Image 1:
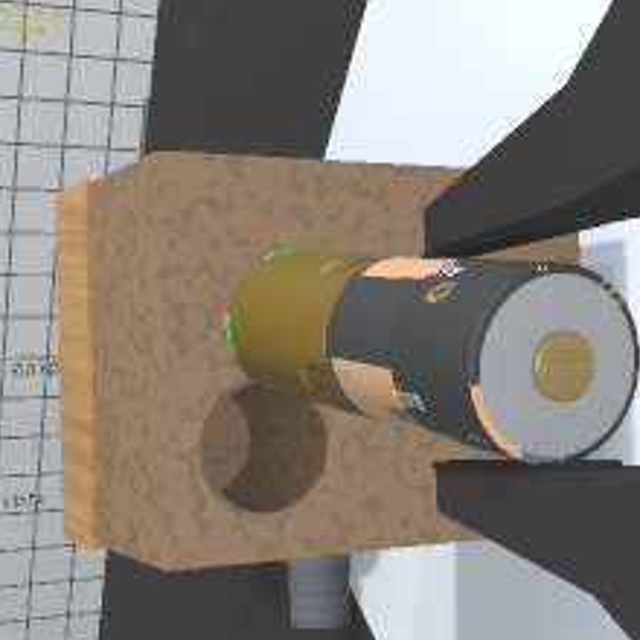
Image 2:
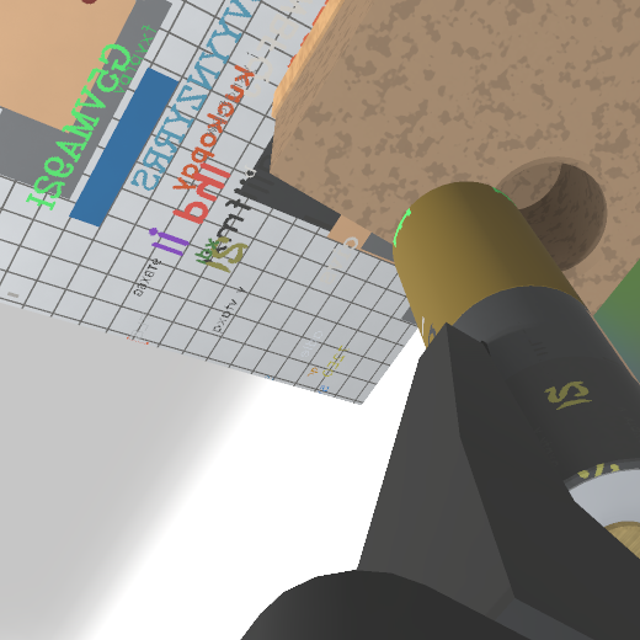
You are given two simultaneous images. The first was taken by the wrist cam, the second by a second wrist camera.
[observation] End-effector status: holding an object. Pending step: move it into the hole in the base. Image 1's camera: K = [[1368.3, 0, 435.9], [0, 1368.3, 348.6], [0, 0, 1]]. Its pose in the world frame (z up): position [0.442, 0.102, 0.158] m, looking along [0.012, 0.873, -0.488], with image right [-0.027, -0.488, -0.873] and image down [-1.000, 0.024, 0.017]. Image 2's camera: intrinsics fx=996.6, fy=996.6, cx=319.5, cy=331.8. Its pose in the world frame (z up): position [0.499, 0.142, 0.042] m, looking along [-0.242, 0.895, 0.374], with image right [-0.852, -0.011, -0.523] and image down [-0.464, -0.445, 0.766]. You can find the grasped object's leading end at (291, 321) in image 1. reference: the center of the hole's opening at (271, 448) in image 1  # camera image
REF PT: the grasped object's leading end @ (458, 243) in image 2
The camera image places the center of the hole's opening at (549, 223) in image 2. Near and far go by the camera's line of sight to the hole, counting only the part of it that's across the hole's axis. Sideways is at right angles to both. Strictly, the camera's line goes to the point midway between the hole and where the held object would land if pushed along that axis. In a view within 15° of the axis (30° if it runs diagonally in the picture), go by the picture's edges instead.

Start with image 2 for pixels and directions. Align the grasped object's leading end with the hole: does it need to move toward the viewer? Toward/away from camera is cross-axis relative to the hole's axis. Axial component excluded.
no
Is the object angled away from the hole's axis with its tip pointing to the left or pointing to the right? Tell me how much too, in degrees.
3° left
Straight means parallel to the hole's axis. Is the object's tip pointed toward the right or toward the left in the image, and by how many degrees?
Toward the left, 3°
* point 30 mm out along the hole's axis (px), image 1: (350, 456)
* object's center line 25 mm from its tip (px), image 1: (366, 333)
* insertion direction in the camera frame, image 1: [-0.49, 0.02, 0.87]
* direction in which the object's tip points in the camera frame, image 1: [-0.48, -0.08, 0.87]
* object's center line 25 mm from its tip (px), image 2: (499, 321)
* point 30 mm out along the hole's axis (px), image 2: (591, 291)
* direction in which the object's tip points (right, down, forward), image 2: [-0.10, -0.50, 0.86]
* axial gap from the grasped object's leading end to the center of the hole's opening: 23 mm
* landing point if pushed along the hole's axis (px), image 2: (440, 195)
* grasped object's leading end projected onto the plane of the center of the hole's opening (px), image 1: (234, 327)
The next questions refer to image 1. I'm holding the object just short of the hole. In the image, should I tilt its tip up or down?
Down
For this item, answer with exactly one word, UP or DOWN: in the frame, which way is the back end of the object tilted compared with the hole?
DOWN
